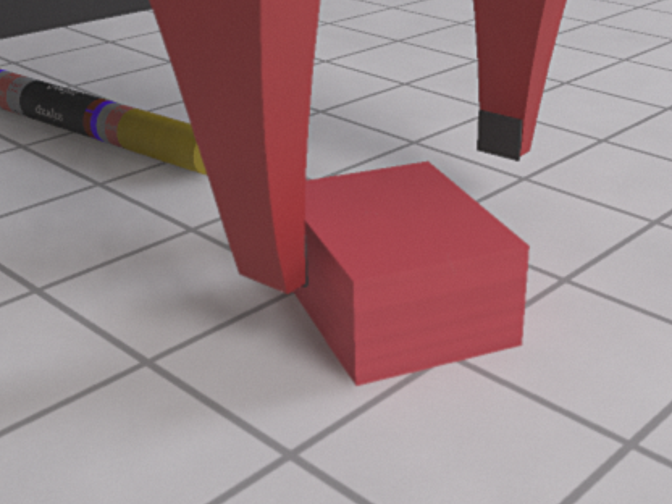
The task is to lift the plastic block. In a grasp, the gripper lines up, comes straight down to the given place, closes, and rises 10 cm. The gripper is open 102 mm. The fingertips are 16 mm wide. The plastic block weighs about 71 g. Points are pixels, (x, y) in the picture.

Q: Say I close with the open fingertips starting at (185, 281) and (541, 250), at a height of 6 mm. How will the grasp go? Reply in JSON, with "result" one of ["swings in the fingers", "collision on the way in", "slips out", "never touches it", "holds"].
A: {"result": "holds"}
